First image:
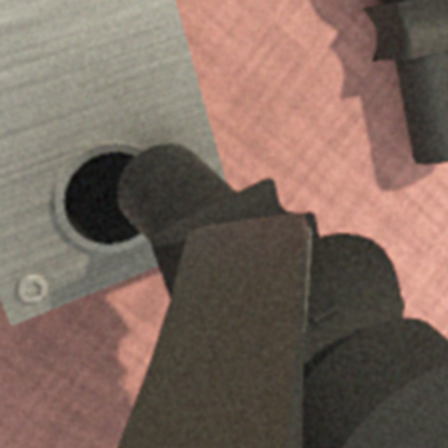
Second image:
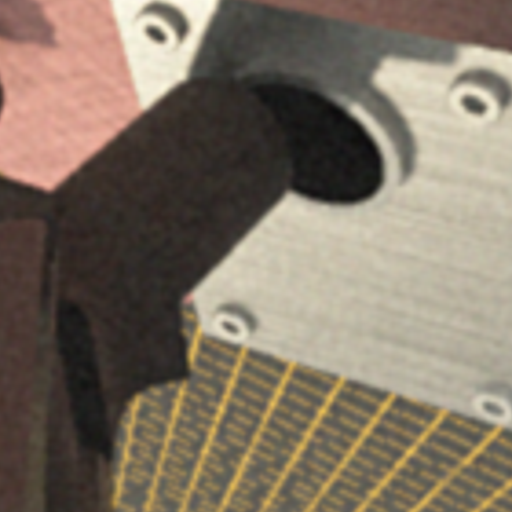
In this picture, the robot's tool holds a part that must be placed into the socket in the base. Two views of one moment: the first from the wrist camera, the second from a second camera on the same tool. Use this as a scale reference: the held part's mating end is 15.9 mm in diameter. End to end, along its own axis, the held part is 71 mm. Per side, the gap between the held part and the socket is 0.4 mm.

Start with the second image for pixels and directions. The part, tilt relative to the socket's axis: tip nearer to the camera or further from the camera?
Further
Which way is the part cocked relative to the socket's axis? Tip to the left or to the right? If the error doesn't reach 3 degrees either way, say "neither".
Right
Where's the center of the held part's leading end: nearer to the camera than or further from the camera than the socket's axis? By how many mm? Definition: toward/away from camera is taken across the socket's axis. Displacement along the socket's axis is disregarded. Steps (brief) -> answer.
The second image: tip at (227, 144), socket at (307, 146)
The first image: tip at (159, 183), socket at (113, 198)
Let g be the gap along the axis, d the offset away from the second image's camera, and s the offset to the right in the second image
s ≈ -6.8 mm
In the second image it looks 3.8 mm out along the axis: 0.81 g + 0.59 d + 0.02 s = 3.8
In the first image it looks 2.9 mm out along the axis: 0.38 g - 0.62 d - 0.69 s = 2.9
Solving: g = 1.9 mm, d = 4.1 mm
So: 4.1 mm further
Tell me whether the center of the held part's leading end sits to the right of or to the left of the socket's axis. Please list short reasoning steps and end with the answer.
Tip at (227, 144), socket at (307, 146)
Gap along the axis ≈ 1.9 mm
Pushed straight in, it lands at (235, 131)
Its miss has a component of 69.0 px to the left
Scale that way ≈ 10.12 px/mm
Offset = 69.0 / 10.12 = 6.8 mm
So: Left
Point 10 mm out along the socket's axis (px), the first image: (129, 217)
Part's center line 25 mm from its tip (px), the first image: (229, 253)
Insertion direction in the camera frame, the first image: [-0.47, -0.31, 0.83]
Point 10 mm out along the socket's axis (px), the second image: (262, 219)
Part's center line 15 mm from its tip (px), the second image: (139, 224)
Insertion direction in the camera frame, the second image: [0.47, -0.72, 0.52]
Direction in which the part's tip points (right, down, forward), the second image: [0.58, -0.53, 0.62]
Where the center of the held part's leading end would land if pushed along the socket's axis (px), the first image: (156, 180)
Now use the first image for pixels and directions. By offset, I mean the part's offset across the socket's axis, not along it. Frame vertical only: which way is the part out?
Toward the top
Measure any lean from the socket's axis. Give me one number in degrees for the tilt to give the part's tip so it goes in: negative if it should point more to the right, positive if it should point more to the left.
-8°
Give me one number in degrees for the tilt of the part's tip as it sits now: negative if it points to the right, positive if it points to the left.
+8°
